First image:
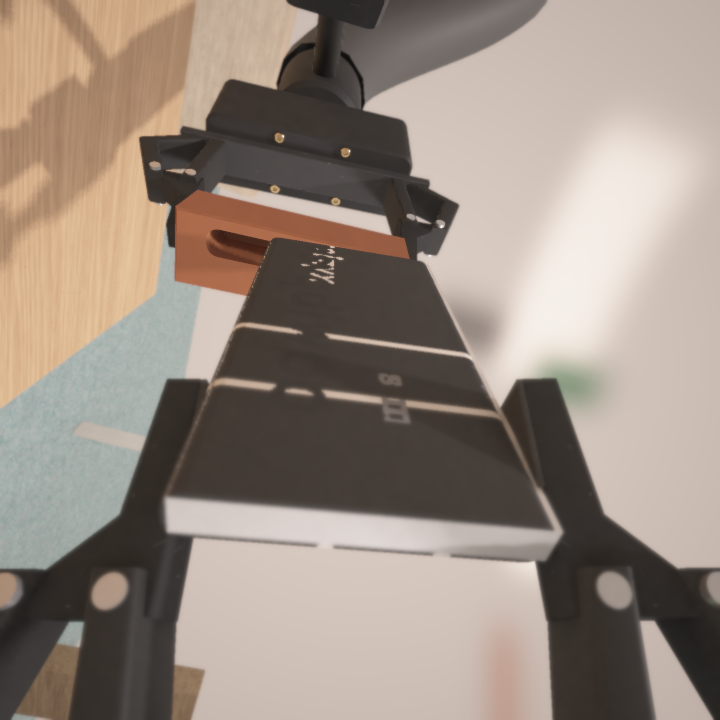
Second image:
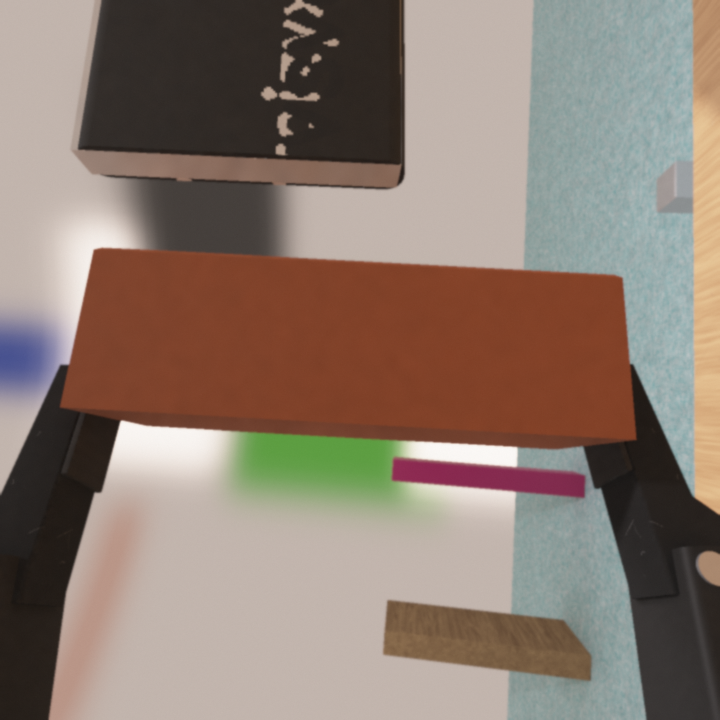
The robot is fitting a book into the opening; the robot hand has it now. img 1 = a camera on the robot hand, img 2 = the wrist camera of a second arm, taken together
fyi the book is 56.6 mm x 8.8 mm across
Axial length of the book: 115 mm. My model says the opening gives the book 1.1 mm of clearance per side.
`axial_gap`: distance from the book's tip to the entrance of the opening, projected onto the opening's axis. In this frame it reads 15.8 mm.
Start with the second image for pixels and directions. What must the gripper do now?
Swing the book's rear end 3° right, pivoting on its tip. Twist it 3° clockwise, as seen from its rear end. Shift the book 25.5 mm right and 6.8 mm to the far side. Then slide it straight in.
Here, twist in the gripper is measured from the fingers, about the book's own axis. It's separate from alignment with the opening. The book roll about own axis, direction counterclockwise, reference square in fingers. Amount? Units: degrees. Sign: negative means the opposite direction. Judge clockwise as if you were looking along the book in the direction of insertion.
-10
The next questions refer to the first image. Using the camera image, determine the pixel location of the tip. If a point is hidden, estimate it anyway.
[348, 261]
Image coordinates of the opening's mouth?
[283, 257]
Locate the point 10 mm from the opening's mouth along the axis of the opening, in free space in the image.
[279, 267]
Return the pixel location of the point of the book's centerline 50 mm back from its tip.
[353, 324]
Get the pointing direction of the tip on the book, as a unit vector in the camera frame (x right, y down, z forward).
[-0.05, -0.52, 0.85]
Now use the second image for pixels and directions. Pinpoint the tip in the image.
[245, 169]
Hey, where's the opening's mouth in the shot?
[375, 283]
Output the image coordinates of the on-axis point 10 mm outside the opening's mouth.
[378, 236]
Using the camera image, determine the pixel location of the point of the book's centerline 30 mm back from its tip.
[256, 29]
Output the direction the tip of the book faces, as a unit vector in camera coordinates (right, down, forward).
[-0.02, 0.98, -0.20]
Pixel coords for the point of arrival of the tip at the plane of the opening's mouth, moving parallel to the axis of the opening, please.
[234, 251]
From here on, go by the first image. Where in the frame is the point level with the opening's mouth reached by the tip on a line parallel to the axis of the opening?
[349, 246]
